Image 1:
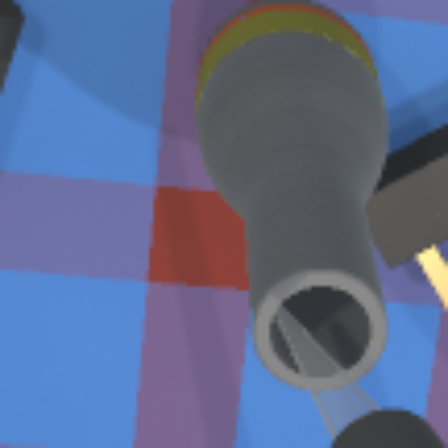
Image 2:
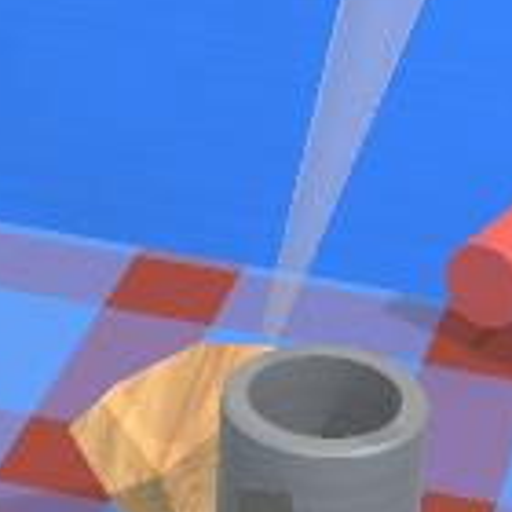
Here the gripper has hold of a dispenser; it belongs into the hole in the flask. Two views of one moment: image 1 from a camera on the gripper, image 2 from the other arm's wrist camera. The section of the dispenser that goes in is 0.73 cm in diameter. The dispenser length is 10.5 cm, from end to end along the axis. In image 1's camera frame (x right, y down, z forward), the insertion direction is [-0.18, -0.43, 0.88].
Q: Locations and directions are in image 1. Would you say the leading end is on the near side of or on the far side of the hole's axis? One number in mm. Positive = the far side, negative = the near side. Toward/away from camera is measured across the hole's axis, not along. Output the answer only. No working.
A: -4.9
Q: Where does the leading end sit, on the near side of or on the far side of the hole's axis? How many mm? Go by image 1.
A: Near side, 4.9 mm
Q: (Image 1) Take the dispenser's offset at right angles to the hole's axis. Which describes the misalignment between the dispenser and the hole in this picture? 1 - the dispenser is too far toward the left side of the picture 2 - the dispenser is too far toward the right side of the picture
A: 1
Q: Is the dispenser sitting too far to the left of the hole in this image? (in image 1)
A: Yes
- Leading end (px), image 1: [278, 310]
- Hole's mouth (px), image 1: [320, 332]
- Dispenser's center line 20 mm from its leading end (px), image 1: [325, 378]
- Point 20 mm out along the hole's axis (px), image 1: [330, 405]
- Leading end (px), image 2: [270, 333]
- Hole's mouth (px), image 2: [324, 395]
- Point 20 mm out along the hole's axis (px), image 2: [339, 178]
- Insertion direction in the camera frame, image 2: [-0.03, 0.90, 0.44]
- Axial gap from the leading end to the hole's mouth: 2.6 mm
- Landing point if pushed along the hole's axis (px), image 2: [268, 360]
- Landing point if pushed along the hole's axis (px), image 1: [277, 301]
